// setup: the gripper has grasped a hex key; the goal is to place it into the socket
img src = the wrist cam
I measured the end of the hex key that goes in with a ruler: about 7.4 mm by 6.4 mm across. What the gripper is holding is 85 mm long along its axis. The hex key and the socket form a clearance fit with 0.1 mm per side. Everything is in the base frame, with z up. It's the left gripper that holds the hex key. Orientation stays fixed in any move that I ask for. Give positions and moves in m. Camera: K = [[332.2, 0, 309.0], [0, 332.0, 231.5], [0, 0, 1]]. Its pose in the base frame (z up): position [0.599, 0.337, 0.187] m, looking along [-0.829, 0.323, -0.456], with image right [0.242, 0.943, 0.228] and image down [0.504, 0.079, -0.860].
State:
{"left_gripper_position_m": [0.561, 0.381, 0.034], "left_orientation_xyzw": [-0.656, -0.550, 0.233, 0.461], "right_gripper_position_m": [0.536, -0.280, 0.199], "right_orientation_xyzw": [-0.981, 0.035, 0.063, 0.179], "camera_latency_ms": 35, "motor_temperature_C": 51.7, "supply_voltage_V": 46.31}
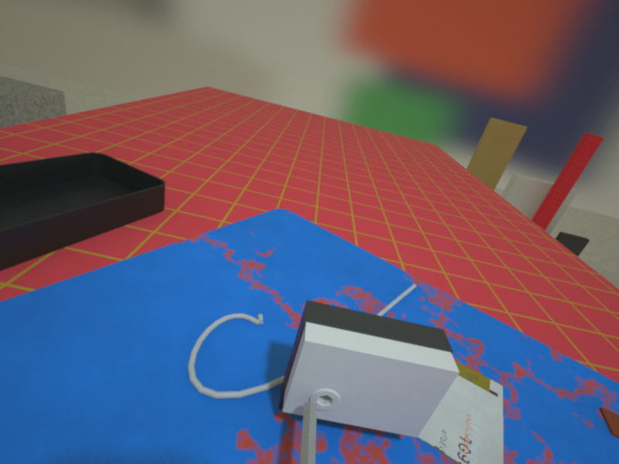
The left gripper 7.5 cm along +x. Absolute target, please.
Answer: [0.636, 0.381, 0.034]
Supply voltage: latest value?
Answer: 46.31 V
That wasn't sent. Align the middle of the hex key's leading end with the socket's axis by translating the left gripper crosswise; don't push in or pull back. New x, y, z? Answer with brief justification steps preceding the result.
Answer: Now at [0.561, 0.381, 0.034]
Move by [0.002, 0.007, 0.000]
x: 0.561 + 0.002 = 0.563
y: 0.381 + 0.007 = 0.388
z: 0.034 + 0.000 = 0.034
=> [0.563, 0.388, 0.034]
